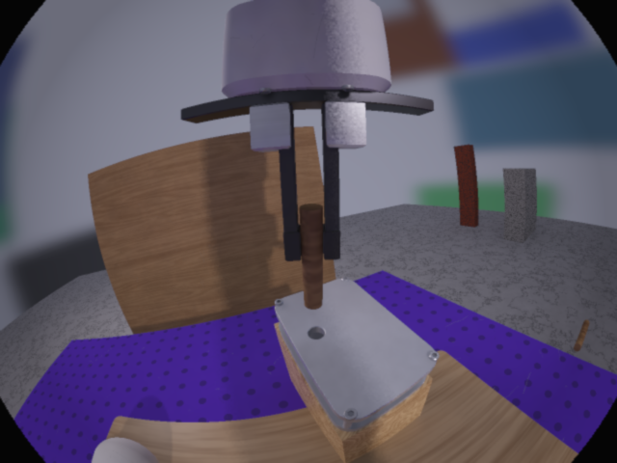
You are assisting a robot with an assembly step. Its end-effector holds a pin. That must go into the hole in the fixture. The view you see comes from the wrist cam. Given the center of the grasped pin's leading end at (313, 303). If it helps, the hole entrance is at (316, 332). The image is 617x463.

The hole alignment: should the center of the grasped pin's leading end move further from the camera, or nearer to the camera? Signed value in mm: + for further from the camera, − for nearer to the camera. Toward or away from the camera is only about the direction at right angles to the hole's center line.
-1
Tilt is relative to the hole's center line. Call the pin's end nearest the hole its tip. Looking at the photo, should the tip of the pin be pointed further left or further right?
It should be pointed further right.
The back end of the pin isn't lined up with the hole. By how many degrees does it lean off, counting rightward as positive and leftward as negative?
+2°
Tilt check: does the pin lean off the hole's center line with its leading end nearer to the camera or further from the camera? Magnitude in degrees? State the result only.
further, 1°
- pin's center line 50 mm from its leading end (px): (311, 226)
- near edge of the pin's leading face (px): (313, 309)
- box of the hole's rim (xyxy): [307, 326, 324, 339]
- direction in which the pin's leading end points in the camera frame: [0.03, 0.91, 0.41]
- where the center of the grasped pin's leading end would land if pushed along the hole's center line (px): (315, 331)
